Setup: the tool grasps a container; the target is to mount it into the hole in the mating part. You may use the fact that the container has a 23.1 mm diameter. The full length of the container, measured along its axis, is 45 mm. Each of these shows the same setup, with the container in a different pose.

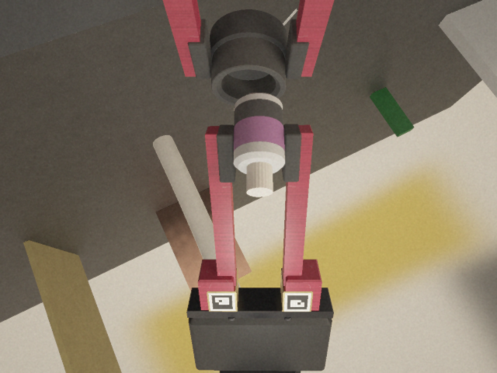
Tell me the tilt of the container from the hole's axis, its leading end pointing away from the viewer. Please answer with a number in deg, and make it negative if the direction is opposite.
4.4
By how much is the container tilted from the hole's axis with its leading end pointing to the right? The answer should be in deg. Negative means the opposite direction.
-0.2

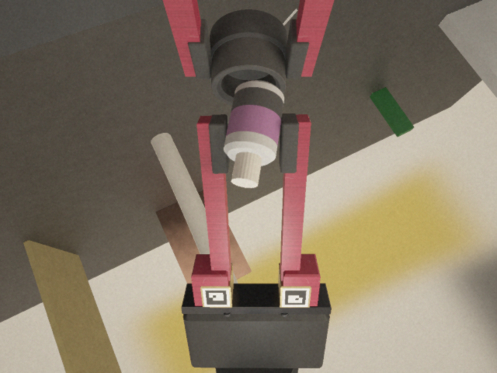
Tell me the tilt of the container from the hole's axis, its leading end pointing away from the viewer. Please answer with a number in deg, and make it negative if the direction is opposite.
1.5
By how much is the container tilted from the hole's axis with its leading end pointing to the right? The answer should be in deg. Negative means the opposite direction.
9.1

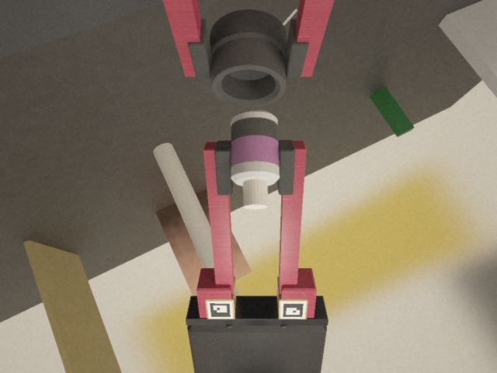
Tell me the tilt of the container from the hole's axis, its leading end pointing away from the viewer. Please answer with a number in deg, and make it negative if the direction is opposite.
-2.8
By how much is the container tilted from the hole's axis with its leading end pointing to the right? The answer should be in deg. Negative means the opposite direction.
-0.6

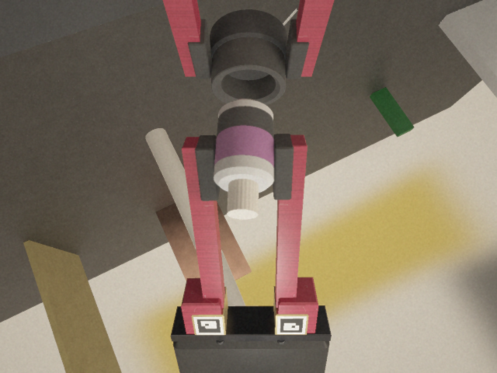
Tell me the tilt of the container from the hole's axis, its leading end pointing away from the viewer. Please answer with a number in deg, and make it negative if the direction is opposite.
6.6
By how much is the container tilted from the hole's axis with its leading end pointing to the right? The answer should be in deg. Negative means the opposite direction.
1.5

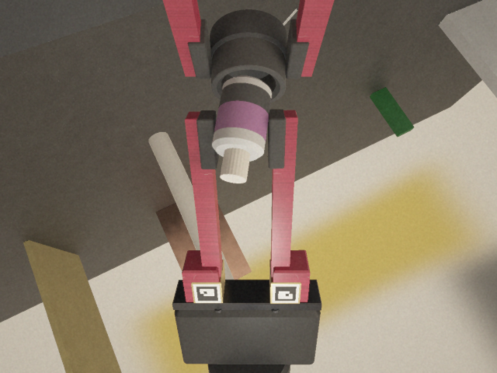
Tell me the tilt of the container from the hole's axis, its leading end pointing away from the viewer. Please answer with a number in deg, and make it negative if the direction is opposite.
0.0
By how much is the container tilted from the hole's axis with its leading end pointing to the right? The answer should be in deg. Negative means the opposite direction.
7.9

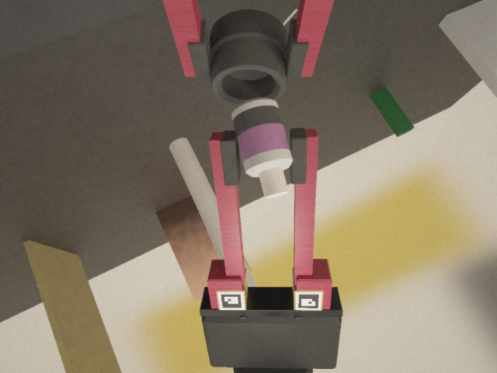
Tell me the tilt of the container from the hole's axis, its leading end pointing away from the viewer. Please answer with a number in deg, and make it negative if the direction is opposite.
-6.9
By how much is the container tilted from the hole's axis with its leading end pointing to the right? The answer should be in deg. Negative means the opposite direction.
-13.8

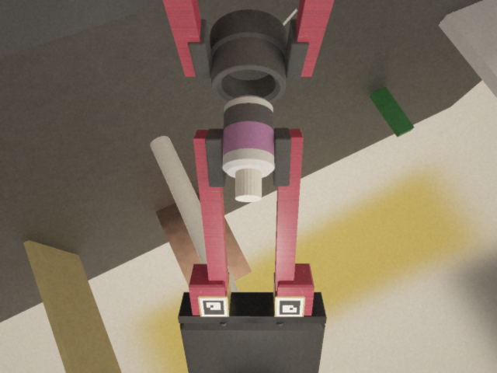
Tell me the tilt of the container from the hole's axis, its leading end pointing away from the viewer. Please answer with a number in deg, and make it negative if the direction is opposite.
0.0
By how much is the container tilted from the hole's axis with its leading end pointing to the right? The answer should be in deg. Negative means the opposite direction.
0.0
